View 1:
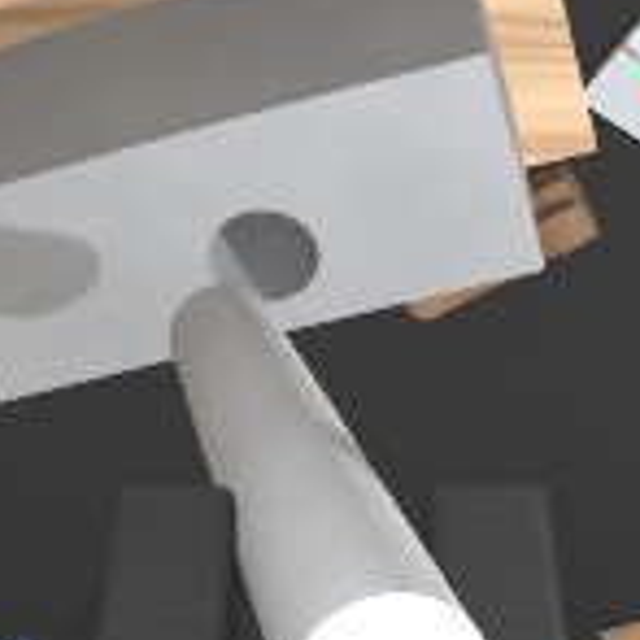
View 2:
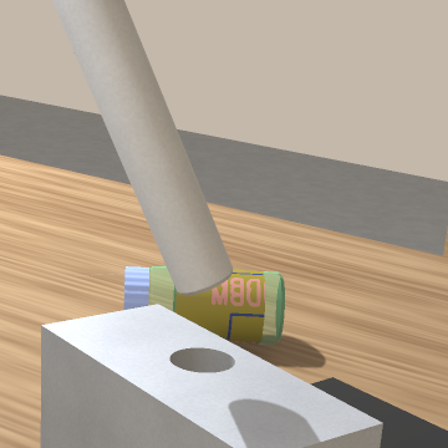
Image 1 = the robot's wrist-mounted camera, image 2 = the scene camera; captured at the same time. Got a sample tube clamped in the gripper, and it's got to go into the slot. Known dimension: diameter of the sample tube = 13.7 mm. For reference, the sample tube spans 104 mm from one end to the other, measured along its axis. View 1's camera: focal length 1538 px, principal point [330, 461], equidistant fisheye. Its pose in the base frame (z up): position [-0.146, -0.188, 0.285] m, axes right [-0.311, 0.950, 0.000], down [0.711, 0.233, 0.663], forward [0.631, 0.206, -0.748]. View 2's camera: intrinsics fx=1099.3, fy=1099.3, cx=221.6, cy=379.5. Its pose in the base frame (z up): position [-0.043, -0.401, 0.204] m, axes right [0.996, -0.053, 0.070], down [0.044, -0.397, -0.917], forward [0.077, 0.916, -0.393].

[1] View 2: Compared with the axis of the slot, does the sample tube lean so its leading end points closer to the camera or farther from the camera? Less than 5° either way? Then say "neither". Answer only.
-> neither

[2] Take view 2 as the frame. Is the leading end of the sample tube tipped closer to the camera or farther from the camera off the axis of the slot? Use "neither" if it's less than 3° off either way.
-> neither
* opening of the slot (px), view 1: [263, 257]
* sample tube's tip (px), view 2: [206, 283]
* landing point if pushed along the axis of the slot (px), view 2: [200, 368]
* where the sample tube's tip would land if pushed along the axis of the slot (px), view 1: [230, 245]

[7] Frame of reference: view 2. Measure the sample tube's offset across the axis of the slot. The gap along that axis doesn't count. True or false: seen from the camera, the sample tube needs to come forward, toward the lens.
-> False
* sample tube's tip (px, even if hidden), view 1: [222, 334]
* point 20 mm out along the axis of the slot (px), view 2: [207, 279]
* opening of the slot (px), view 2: [202, 360]
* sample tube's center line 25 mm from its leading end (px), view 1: [245, 383]
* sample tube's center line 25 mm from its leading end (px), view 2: [163, 180]
